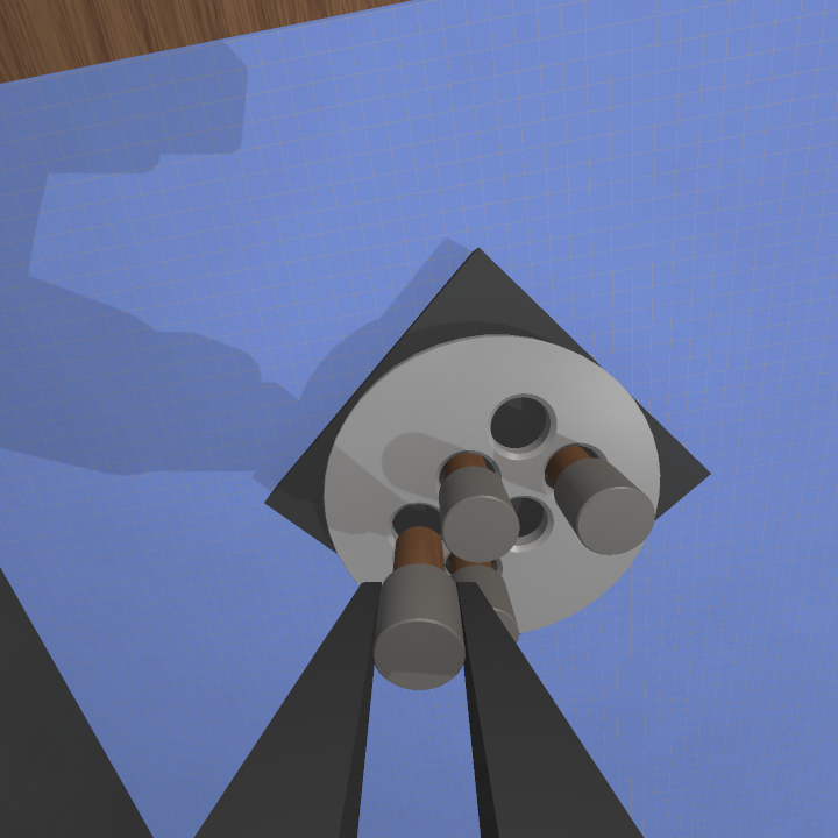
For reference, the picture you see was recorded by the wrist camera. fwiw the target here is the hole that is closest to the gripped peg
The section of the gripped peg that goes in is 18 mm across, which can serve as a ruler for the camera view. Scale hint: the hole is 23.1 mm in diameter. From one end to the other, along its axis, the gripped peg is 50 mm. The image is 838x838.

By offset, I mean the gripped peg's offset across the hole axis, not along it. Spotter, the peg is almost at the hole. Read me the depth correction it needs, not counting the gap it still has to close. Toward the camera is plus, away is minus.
-2.5 mm
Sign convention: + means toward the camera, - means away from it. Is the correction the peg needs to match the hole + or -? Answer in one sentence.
The correction is -.
